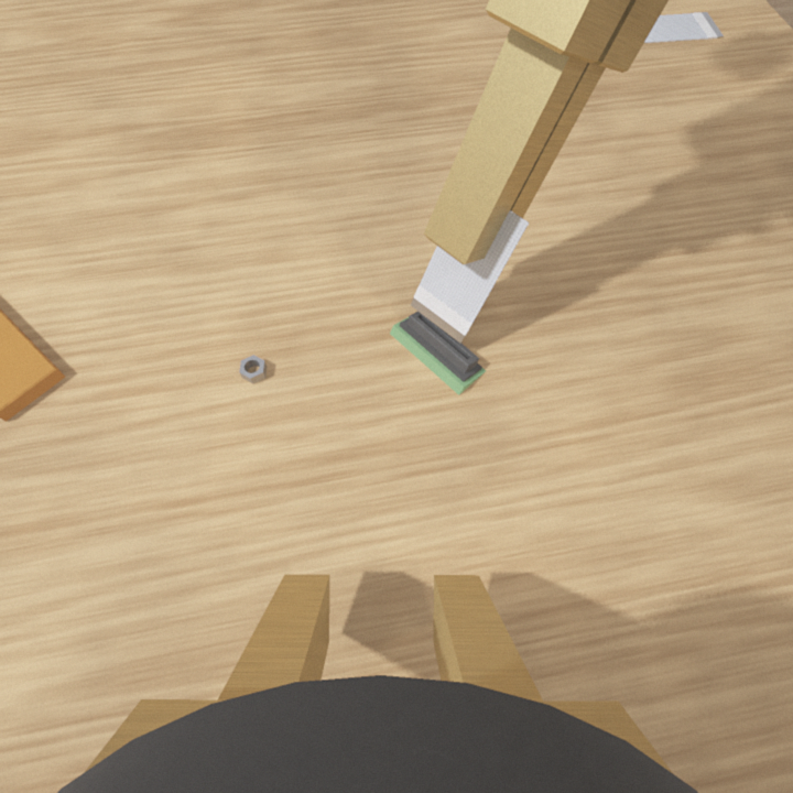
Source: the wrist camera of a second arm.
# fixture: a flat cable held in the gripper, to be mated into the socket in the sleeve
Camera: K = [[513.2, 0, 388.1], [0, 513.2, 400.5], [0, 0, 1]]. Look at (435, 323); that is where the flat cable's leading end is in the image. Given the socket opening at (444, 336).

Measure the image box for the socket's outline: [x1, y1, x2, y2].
[417, 314, 471, 359]
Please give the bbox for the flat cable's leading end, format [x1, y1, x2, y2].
[410, 304, 461, 343]
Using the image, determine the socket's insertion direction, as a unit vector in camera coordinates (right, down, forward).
[-0.20, 0.60, 0.78]
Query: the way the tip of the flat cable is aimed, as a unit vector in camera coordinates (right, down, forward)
[-0.33, 0.68, 0.65]
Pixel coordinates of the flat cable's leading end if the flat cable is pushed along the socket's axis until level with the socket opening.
(434, 327)
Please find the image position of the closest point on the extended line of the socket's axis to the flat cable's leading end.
(445, 332)
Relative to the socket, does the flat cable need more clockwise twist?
Yes.
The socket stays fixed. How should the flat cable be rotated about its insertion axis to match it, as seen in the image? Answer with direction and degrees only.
clockwise 5 degrees
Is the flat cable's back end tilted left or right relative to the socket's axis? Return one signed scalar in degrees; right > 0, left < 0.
5
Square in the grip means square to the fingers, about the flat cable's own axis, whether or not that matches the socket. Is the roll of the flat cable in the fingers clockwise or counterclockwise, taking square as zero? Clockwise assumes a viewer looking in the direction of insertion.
counterclockwise
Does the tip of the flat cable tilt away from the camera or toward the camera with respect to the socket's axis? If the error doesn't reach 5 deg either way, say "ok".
toward
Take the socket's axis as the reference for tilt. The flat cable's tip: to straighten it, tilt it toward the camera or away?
Away, by 10°.
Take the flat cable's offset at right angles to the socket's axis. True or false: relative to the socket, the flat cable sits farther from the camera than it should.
True
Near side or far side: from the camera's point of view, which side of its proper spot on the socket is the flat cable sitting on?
Far side
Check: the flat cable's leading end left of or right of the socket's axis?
left
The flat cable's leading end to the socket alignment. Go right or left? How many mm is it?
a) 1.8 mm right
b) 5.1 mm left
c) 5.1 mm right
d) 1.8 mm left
c
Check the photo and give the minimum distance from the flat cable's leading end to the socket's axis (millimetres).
5.9 mm
